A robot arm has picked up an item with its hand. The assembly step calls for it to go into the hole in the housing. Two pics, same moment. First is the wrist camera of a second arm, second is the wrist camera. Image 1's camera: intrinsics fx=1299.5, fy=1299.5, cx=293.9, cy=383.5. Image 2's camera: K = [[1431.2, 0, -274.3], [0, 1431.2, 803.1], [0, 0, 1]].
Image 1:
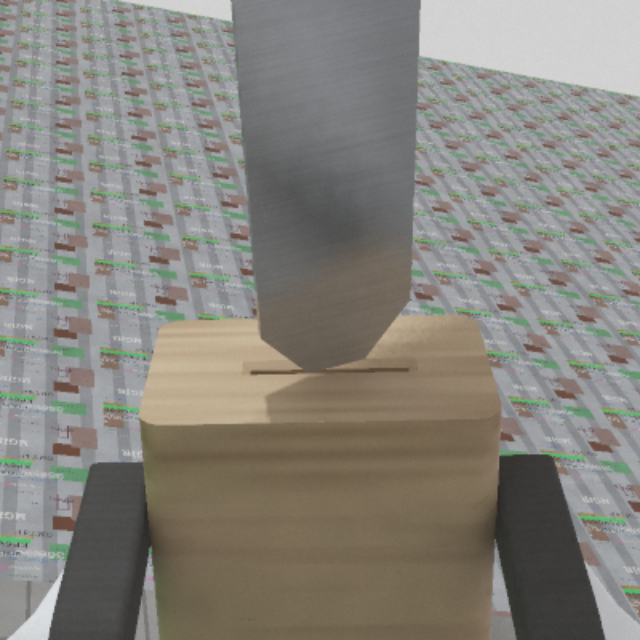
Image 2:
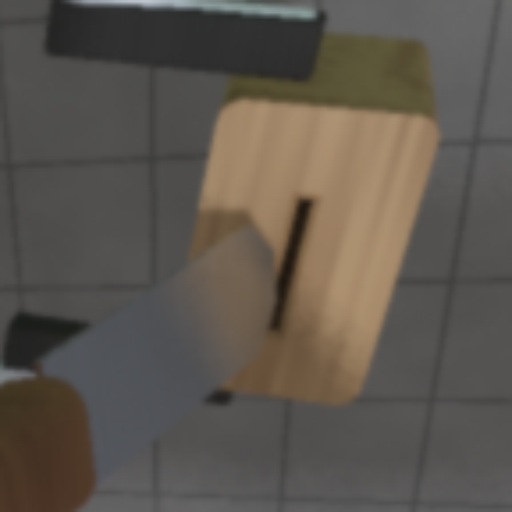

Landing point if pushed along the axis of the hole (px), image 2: [273, 272]
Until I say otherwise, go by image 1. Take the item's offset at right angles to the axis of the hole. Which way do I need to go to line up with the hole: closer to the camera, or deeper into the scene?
Deeper into the scene.
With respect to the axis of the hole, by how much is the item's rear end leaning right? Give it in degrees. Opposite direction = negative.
0
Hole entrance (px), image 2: [287, 268]
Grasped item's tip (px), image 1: [336, 364]
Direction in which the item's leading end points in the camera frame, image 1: [0.04, 0.69, 0.72]
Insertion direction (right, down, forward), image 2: [0.32, -0.62, 0.71]
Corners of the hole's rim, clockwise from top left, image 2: [298, 199], [313, 201], [278, 334], [264, 332]
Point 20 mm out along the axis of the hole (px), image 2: [282, 321]
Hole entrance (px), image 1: [329, 366]
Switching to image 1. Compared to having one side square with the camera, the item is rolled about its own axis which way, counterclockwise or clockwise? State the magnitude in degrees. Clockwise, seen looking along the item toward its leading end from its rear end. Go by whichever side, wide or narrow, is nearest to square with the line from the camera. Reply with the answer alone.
Counterclockwise, 19 degrees
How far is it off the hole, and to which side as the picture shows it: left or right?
0.8 mm to the right
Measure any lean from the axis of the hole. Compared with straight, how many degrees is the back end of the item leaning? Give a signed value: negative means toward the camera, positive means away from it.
-20°
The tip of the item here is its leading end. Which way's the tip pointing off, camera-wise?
Away from the camera.
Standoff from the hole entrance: 1.0 mm
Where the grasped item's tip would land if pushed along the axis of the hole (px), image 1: [336, 372]
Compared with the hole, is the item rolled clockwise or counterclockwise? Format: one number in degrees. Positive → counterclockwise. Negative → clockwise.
19
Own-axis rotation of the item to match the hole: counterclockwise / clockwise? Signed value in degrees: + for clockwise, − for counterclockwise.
19
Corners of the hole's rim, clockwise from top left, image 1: [250, 364], [408, 360], [410, 368], [249, 371]
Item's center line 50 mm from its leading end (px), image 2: [117, 389]
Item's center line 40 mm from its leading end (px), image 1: [329, 77]
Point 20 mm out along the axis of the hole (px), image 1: [327, 208]
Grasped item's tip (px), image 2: [273, 275]
